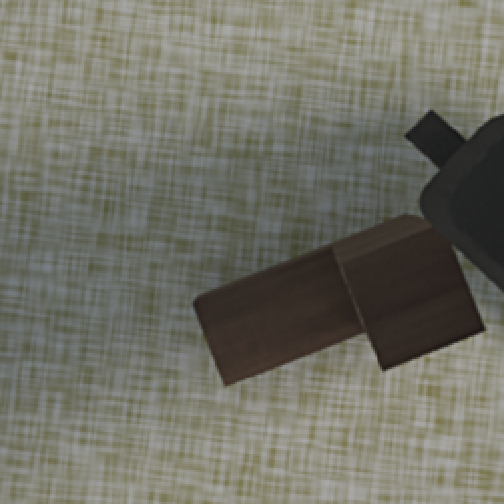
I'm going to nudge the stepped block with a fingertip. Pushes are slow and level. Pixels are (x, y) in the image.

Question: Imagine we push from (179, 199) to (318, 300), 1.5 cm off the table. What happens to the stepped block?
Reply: It slides, and turns counterclockwise by about 25° (seen from above).

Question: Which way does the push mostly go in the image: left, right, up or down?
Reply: right
